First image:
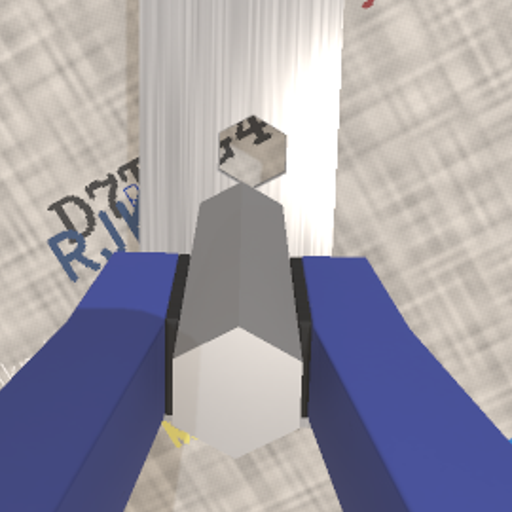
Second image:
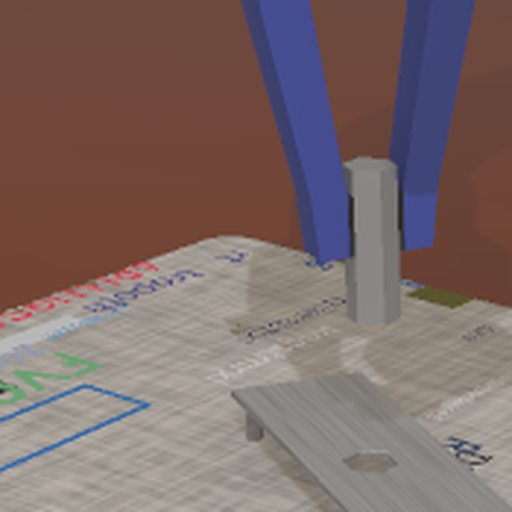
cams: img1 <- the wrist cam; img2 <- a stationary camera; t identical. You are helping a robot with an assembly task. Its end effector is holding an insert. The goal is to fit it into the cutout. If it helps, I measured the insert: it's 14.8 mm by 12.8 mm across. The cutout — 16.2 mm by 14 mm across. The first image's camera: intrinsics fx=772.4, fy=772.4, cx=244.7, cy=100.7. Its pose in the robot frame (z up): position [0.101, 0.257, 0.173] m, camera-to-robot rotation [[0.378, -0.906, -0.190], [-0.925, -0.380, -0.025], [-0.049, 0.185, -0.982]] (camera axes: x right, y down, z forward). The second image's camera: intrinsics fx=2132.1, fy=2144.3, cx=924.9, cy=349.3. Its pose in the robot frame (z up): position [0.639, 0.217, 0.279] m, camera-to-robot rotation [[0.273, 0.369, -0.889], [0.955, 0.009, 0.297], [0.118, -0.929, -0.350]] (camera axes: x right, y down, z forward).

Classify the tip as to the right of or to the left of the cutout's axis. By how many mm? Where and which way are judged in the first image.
0 mm

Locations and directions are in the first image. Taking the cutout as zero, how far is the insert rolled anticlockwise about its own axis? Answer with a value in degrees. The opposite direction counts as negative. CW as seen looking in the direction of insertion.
0

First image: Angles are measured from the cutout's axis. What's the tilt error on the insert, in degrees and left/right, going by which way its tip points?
3° left

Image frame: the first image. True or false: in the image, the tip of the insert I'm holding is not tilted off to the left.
False

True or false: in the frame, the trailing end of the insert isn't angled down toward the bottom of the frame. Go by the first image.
False

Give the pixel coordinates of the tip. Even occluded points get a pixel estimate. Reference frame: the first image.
(240, 226)

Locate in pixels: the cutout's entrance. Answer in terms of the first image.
(252, 153)

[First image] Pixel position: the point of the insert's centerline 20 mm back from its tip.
(239, 284)

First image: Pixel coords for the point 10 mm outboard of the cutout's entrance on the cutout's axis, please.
(250, 165)

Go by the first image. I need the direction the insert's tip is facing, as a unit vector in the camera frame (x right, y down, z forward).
[0.00, -0.22, 0.98]

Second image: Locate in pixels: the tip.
(374, 317)

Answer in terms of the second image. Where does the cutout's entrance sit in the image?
(370, 461)

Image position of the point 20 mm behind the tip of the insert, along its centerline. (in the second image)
(371, 249)

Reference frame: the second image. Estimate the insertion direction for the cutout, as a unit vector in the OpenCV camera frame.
[-0.12, 0.93, 0.35]

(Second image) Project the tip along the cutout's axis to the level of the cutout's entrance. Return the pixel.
(369, 461)

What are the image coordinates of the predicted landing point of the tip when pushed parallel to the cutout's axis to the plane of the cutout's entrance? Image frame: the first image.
(252, 154)

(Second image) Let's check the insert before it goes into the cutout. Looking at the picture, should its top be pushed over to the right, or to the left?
Right

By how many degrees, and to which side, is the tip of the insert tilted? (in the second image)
3° to the right
